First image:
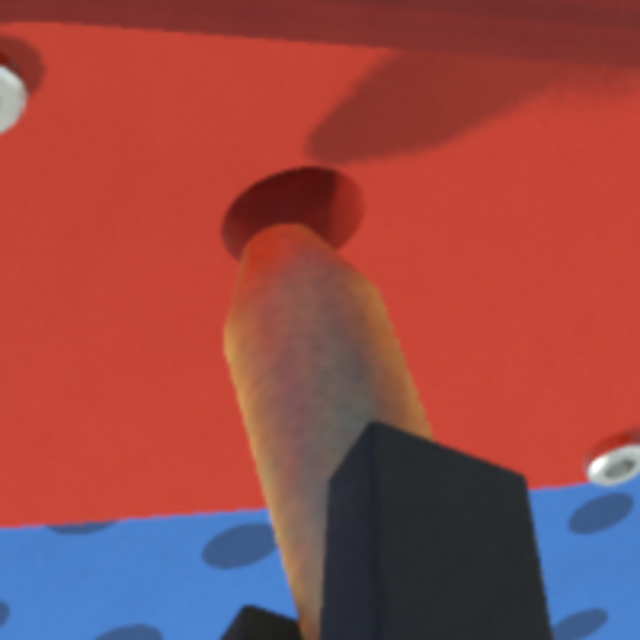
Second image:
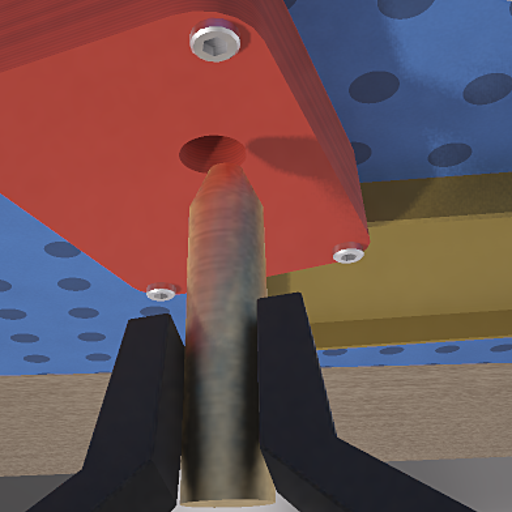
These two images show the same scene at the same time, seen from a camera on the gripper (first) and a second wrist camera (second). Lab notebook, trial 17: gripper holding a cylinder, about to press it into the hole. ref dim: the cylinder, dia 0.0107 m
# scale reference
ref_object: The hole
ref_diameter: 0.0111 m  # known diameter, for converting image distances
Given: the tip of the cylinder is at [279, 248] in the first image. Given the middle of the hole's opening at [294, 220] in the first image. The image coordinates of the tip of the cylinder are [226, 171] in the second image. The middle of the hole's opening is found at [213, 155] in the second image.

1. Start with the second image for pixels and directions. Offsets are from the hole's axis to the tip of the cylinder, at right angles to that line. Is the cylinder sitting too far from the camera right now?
No

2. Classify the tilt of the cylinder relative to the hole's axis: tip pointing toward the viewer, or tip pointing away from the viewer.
toward

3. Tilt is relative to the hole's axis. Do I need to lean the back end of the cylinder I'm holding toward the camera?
Yes.

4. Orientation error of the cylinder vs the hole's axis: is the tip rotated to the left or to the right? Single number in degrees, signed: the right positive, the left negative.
1
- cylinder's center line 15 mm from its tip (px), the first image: [338, 433]
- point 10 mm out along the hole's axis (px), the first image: [328, 323]
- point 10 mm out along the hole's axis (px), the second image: [214, 209]
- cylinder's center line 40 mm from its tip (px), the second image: [227, 474]
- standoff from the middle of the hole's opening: 6.4 mm
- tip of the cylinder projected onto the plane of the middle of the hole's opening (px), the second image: [225, 137]
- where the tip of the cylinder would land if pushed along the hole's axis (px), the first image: [259, 183]

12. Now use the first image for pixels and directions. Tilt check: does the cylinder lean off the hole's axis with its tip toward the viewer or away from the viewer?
toward
